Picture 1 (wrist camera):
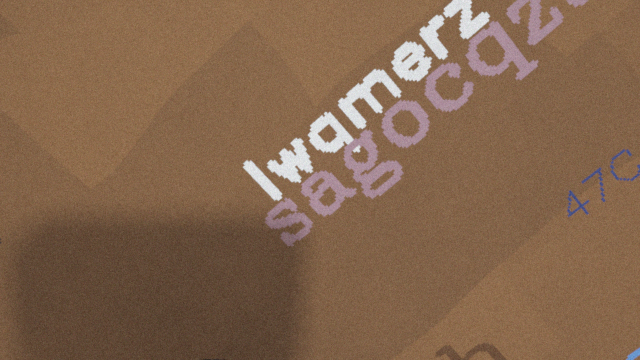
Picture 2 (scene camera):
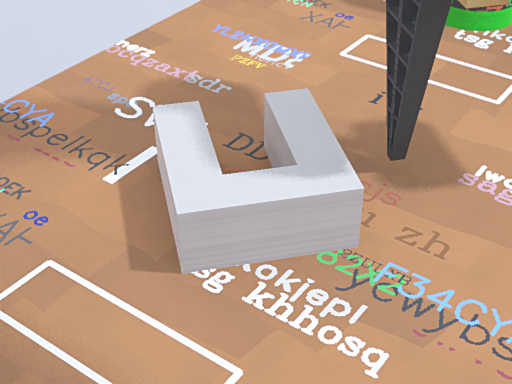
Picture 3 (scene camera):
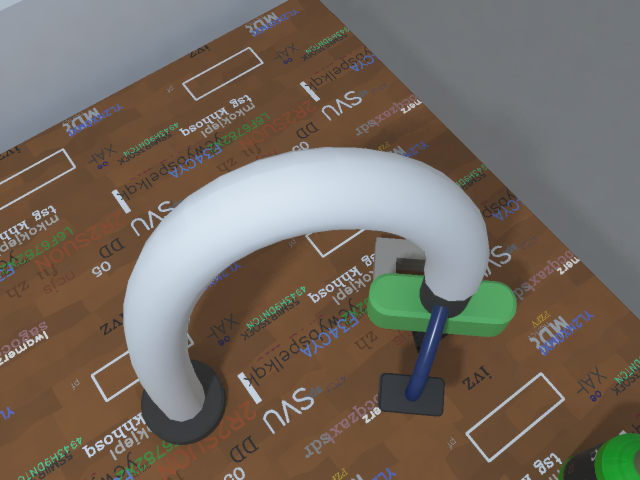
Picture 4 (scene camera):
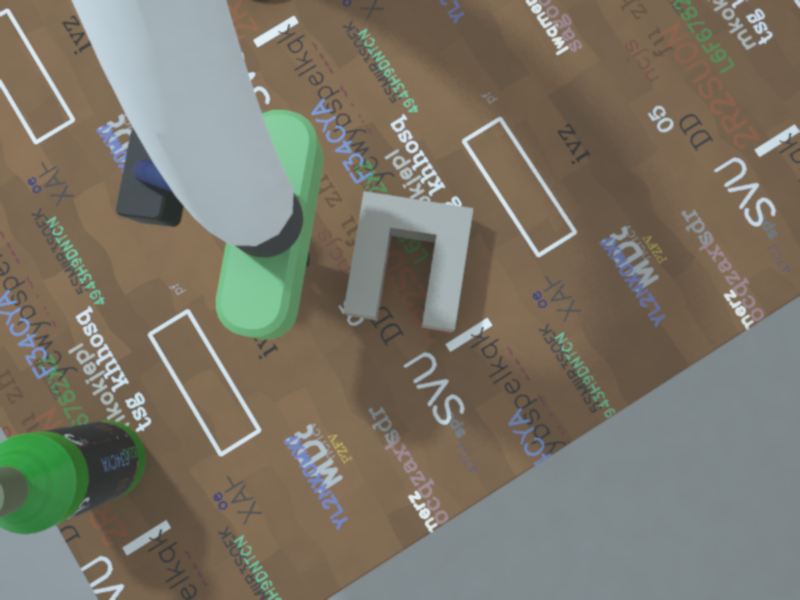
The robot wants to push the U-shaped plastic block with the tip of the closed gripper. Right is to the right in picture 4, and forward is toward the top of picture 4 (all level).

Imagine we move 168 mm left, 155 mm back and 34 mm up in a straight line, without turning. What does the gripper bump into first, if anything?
The bottle
